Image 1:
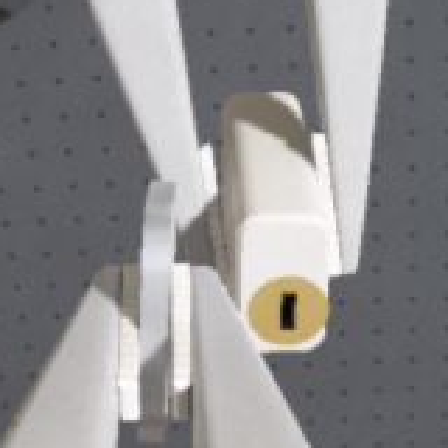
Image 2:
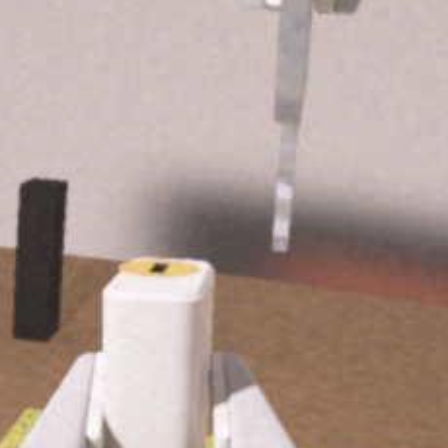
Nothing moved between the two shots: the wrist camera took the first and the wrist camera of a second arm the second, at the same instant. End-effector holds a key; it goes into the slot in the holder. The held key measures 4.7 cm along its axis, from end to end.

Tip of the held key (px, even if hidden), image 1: (166, 247)
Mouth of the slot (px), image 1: (287, 311)
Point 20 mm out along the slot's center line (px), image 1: (299, 387)
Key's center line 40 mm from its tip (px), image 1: (155, 322)
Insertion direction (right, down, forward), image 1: [-0.02, -0.51, 0.86]
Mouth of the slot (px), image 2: (159, 268)
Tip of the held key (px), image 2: (279, 247)
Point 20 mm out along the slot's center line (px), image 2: (162, 137)
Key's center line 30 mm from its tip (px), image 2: (297, 24)
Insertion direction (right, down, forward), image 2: [-0.03, 0.93, 0.36]
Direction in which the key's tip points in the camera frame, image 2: [-0.01, 0.79, 0.62]
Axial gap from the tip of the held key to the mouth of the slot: 0.73 cm
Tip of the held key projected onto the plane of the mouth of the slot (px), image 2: (276, 300)
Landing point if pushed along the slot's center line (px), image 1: (166, 222)
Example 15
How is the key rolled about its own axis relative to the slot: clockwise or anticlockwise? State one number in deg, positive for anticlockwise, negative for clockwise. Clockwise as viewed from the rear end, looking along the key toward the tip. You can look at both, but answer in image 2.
-2
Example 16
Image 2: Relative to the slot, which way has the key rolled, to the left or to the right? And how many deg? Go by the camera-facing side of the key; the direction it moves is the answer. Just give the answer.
Left, 2°
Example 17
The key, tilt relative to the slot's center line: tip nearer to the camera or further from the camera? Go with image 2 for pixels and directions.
Further
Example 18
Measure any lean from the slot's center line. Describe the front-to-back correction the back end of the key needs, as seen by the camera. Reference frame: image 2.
Leaning away from the camera
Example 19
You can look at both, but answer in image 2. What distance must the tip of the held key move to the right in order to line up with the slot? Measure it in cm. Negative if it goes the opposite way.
-1.68
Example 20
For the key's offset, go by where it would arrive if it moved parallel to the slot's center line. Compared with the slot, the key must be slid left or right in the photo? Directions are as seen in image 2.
Left
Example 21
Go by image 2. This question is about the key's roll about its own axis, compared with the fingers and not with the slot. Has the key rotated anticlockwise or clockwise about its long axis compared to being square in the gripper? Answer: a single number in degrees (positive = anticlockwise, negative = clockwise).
-2
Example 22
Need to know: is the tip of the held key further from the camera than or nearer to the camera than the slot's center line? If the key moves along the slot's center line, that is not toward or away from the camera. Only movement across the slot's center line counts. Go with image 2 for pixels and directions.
Nearer
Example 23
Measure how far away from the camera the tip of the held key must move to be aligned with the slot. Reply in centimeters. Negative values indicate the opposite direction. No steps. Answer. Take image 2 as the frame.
1.66
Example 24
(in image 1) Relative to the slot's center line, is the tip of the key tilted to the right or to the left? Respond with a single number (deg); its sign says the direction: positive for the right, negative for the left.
0
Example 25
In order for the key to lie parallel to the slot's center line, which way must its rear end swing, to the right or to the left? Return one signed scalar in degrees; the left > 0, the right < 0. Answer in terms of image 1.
0
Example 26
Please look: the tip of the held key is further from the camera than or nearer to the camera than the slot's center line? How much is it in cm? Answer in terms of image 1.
Nearer, 1.68 cm
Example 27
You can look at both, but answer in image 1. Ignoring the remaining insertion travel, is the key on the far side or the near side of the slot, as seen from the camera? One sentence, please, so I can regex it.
It is on the near side.
